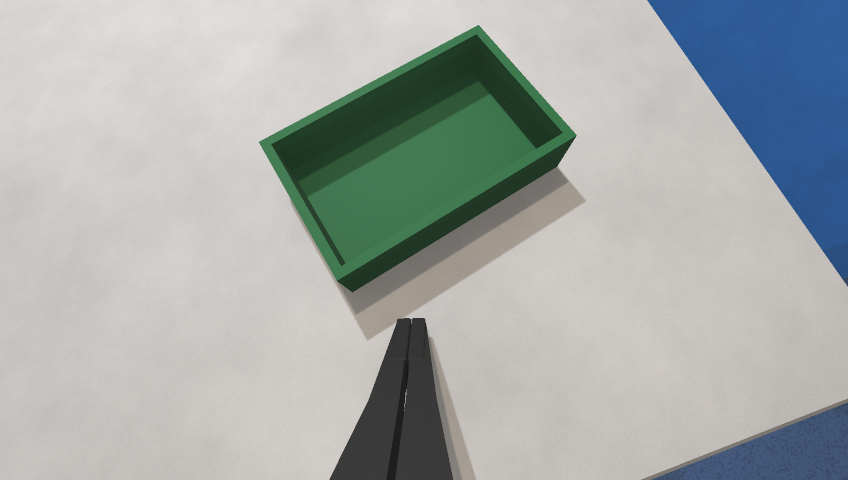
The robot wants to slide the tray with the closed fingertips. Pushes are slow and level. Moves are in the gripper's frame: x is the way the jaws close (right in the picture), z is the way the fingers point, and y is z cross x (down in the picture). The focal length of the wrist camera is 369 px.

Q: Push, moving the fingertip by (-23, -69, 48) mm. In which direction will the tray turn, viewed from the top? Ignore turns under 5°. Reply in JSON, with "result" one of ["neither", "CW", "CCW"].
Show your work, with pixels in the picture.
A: The push goes from (411, 331) to (362, 151).
In the picture, it goes mostly up.
The center of mass is at (417, 159). Projected to the push's height, it's at (418, 163).
The push's line passes left of the center of mass.
Pushing up, left of the center of mass, turns it clockwise.
Answer: {"result": "CW"}
